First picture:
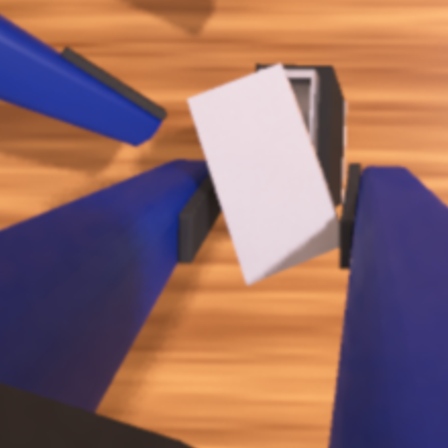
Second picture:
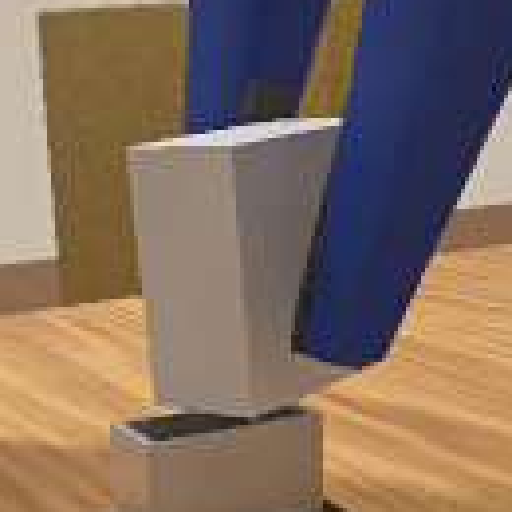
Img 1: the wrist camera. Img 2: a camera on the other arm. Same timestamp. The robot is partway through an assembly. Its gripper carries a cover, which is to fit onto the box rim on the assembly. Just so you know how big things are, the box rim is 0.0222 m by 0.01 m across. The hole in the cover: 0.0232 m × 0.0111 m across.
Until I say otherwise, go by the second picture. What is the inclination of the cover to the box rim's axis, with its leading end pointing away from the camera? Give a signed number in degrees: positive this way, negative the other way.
0
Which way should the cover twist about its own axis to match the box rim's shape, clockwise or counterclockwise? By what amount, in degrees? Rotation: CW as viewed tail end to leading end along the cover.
clockwise, 23°
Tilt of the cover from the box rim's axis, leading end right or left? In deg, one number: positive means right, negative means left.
3
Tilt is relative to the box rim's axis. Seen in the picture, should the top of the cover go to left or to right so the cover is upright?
right
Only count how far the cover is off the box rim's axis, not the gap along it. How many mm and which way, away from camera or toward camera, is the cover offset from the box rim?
4 mm away from the camera.
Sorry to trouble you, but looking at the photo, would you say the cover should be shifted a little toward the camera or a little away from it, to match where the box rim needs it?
toward
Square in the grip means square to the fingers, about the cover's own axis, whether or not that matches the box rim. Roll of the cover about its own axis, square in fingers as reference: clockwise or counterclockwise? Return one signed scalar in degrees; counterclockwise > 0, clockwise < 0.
23
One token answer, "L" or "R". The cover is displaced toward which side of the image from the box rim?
R
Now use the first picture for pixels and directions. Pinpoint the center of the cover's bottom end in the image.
[280, 179]
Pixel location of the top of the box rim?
[284, 132]
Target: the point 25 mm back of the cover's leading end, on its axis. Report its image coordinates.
[266, 171]
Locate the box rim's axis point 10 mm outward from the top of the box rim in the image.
[277, 129]
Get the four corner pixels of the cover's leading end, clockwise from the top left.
[216, 121], [293, 91], [346, 240], [266, 273]
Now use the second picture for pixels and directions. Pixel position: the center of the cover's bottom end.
[275, 382]
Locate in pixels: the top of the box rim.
[216, 418]
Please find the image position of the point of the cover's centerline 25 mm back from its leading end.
[259, 158]
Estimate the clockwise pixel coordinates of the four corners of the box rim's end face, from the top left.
[109, 423], [278, 393], [322, 412], [146, 446]
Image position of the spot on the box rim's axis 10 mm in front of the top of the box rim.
[212, 331]
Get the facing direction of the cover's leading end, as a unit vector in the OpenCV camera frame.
[0.08, 0.92, 0.38]
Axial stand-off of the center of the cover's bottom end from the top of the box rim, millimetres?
3 mm
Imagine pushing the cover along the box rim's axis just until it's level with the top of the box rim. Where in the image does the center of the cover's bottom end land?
[276, 407]
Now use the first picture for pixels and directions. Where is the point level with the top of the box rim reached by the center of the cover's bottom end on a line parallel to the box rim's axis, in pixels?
[282, 179]
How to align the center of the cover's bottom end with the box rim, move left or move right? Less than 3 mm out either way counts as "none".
none
